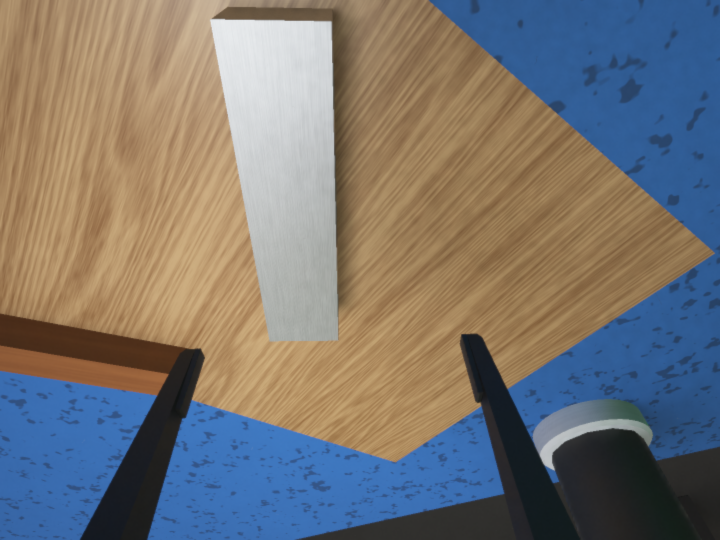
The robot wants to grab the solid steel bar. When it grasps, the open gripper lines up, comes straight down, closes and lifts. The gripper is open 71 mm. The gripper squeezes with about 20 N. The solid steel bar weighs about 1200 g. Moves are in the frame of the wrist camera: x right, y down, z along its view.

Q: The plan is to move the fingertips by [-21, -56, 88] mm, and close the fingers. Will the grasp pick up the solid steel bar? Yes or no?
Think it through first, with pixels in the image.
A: Open fingertips: [227, 202] and [372, 194]
Their height above the table: 4 mm
Way in: clear.
The fingers overlap it by 22 mm from their tips.
Width at the pads: 38 mm
Once gripped, the pads press on it head-on.
Weight: about 1200 g
Center of mass: [294, 209], 1 mm horizontally from the middle of where it's gripped
The pads can hold that.
Answer: Yes

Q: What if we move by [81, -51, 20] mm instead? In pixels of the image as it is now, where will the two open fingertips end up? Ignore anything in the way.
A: [474, 182] and [694, 169]

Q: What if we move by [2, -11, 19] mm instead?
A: [230, 307] and [450, 295]

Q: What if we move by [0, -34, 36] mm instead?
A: [240, 240] and [435, 229]

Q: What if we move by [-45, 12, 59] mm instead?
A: [150, 353] and [319, 343]

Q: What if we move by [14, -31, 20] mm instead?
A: [268, 245] and [487, 233]

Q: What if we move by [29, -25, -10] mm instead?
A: [301, 262] and [583, 247]

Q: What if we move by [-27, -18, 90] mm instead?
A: [217, 280] and [361, 272]
